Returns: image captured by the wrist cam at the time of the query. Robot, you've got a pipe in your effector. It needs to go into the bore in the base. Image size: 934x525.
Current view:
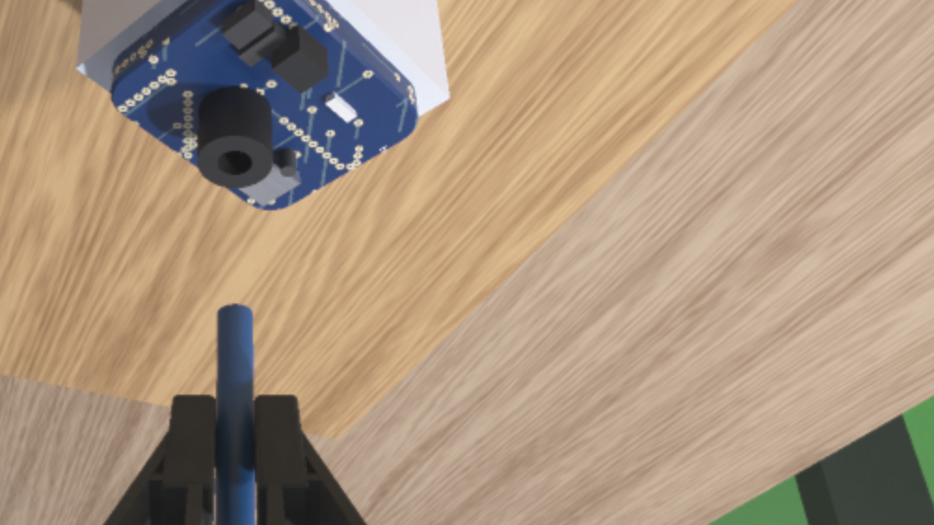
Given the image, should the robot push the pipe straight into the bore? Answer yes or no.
Yes. It's lined up and straight, so guide it straight in.
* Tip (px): (235, 314)
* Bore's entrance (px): (234, 163)
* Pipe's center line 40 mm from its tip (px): (235, 518)
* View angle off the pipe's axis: 55.7°
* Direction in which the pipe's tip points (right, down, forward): [0.00, -0.87, 0.49]
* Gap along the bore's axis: 35.9 mm
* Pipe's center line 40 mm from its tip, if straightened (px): (235, 518)
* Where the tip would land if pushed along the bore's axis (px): (235, 163)
